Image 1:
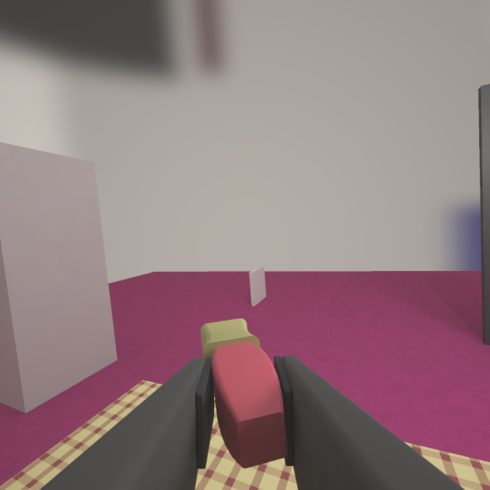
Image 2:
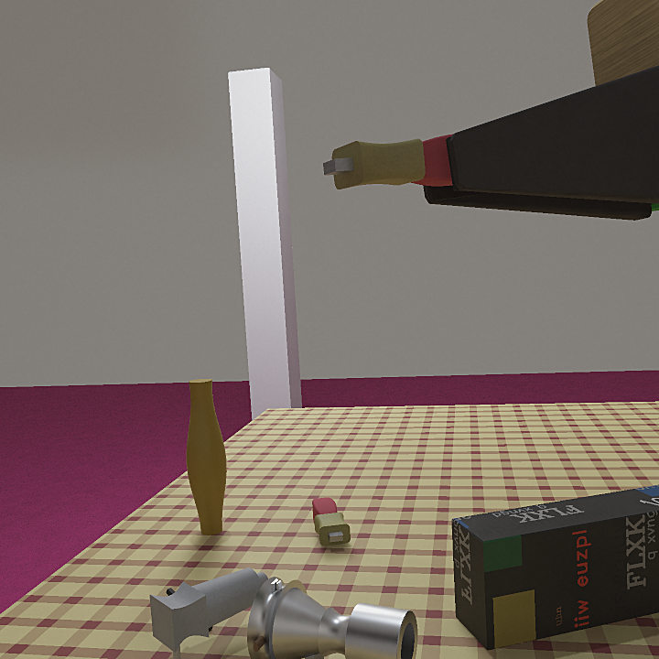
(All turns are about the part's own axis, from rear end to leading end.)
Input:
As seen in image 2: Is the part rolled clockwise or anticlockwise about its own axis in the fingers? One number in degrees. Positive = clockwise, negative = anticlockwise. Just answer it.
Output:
4
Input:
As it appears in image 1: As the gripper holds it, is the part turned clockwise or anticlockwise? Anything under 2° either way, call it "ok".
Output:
Anticlockwise
